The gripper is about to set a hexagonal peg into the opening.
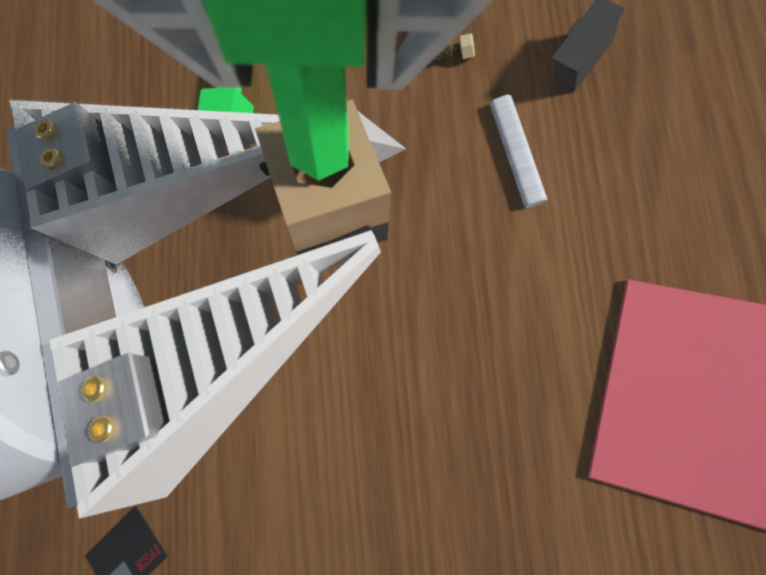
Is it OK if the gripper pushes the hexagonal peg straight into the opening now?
No. Turn the hexagonal peg 21.0° anticlockwise, as seen from its back end. Then push it straight in.
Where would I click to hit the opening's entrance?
(321, 159)
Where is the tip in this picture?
(320, 151)
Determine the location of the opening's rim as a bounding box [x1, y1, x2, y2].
[289, 132, 353, 187]
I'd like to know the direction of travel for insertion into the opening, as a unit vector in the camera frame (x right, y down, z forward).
[-0.01, 0.32, 0.95]
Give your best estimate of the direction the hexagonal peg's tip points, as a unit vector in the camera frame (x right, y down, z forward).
[-0.02, 0.32, 0.95]
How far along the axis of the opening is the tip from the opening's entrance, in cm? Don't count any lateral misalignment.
0.3 cm
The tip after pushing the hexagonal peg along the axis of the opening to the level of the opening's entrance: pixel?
(321, 159)
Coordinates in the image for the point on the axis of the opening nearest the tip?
(320, 151)
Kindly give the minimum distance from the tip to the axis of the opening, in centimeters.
0.0
